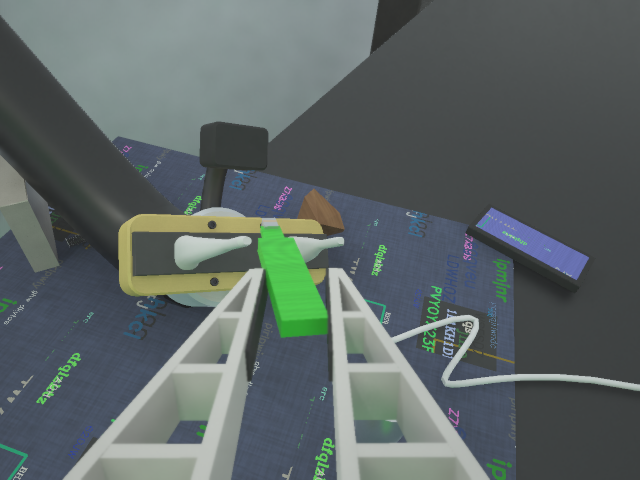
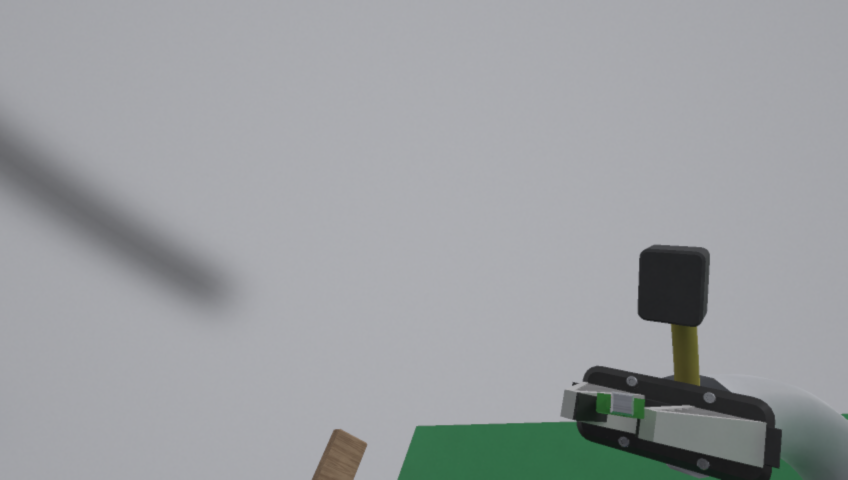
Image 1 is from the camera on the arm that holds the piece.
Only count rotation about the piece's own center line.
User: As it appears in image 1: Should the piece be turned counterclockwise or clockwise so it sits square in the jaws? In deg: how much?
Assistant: 5 deg counterclockwise
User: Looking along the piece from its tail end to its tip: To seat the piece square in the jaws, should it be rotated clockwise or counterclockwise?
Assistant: Counterclockwise
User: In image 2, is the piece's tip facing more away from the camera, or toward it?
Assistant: Toward
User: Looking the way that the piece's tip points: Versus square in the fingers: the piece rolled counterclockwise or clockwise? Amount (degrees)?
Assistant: 5 deg clockwise
